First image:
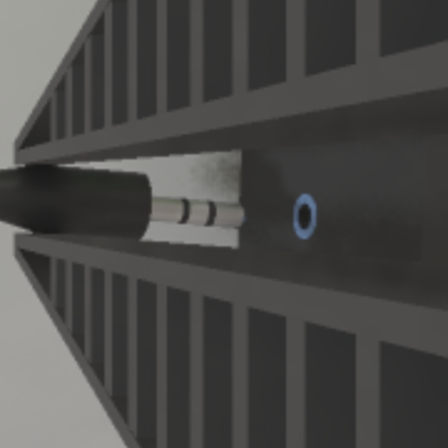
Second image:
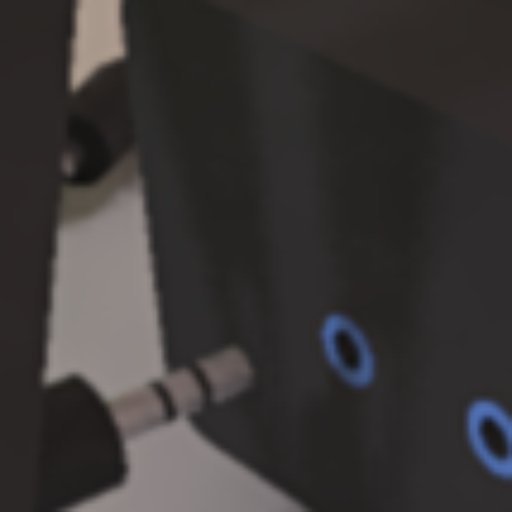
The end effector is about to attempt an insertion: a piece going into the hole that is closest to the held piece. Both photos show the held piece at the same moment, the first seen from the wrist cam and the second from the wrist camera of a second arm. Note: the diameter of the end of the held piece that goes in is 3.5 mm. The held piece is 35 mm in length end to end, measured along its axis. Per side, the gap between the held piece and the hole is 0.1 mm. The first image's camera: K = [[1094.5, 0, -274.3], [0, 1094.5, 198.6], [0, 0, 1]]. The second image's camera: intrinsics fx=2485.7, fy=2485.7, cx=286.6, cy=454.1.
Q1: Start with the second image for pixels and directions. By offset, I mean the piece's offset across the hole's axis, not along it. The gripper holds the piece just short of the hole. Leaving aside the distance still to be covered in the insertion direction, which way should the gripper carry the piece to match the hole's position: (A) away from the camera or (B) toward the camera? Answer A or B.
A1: A
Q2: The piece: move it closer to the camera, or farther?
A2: Farther
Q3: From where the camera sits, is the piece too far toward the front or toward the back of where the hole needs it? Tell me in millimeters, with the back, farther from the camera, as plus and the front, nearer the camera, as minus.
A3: -2.1 mm
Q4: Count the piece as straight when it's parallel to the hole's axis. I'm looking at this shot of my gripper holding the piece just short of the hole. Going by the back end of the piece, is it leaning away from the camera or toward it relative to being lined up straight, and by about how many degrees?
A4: Away from the camera, 3°
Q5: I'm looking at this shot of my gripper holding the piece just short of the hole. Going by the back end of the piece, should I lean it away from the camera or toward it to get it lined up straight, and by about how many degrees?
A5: Toward the camera, 3°
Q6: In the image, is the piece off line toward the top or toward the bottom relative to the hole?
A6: Toward the top
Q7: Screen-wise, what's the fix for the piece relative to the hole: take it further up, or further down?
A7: Take it further down on the screen.
